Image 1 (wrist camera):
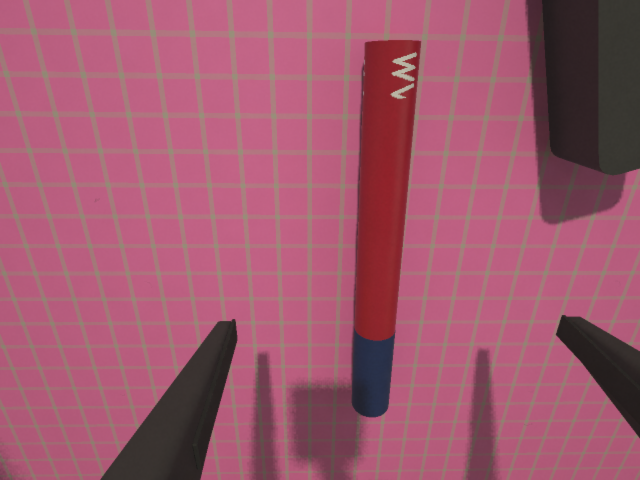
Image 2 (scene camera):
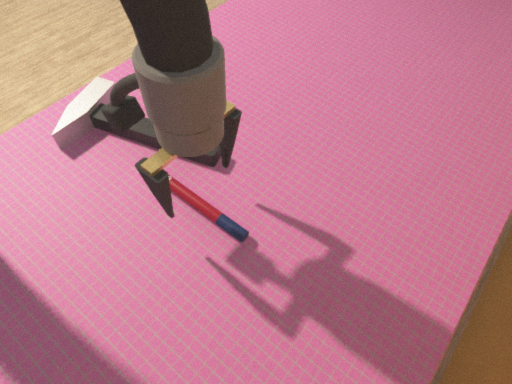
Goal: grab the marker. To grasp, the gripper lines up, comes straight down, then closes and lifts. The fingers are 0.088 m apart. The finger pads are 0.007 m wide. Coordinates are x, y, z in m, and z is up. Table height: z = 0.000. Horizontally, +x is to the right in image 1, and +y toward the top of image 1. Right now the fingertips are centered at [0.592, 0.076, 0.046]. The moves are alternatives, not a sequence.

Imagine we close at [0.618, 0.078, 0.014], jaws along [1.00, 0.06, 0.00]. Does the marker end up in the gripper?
No.

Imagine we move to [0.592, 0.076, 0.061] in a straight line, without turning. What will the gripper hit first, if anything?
Nothing

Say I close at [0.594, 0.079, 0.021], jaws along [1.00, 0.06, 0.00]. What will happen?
The fingers miss it, and close on air.
